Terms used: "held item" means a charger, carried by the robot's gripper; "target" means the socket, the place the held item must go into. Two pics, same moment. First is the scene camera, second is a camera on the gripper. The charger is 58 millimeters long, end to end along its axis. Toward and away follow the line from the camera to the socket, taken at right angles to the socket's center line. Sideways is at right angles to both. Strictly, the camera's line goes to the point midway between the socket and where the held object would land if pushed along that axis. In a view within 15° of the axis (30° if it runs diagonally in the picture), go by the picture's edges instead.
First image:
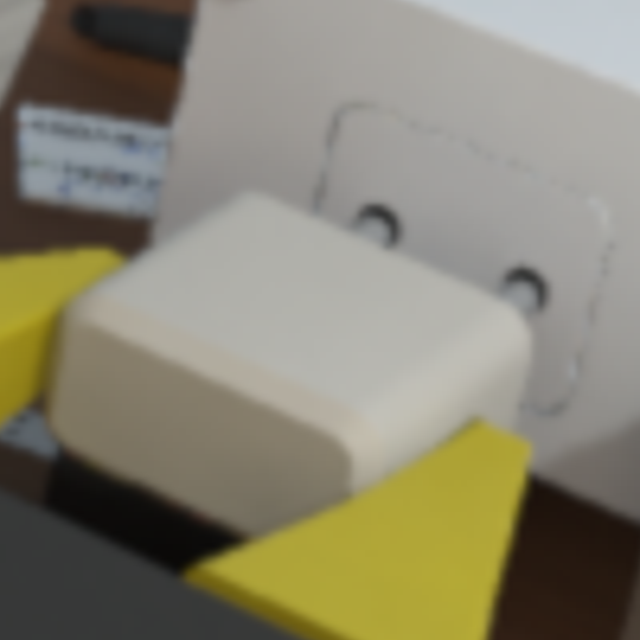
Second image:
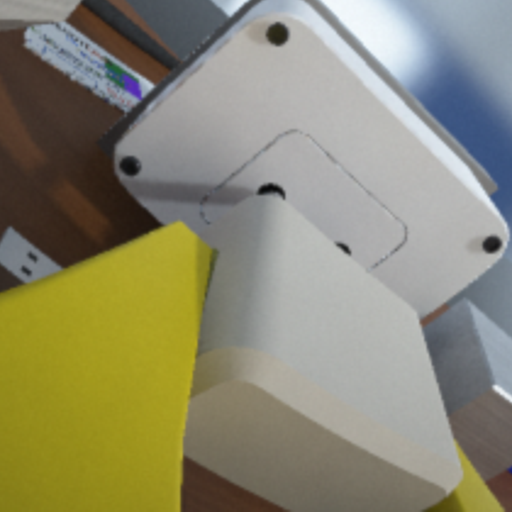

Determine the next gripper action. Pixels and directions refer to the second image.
It's lined up and straight, so slide it straight in.
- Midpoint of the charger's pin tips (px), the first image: (449, 263)
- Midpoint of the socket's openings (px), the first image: (451, 258)
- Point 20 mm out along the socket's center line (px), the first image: (371, 316)
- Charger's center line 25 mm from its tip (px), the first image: (346, 336)
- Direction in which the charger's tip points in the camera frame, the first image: [0.60, -0.25, 0.76]
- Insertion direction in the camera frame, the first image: [0.60, -0.26, 0.76]
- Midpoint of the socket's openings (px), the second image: (304, 225)
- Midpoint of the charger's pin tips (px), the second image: (306, 231)
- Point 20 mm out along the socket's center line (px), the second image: (304, 283)
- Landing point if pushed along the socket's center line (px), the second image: (306, 227)
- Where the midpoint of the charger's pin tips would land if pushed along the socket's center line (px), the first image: (455, 259)
